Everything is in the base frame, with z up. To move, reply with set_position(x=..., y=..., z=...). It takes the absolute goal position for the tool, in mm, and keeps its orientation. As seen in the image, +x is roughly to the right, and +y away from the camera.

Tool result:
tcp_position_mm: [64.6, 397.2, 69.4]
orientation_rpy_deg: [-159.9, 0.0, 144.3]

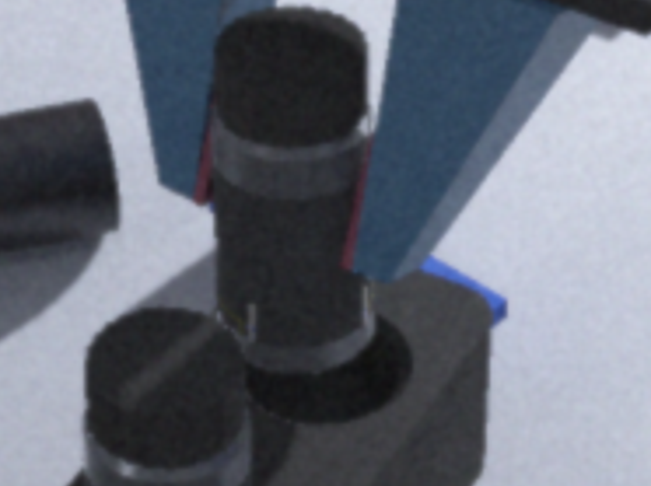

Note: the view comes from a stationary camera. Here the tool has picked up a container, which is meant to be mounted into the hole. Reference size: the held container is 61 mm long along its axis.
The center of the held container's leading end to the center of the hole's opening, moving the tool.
set_position(x=69.3, y=398.9, z=60.9)
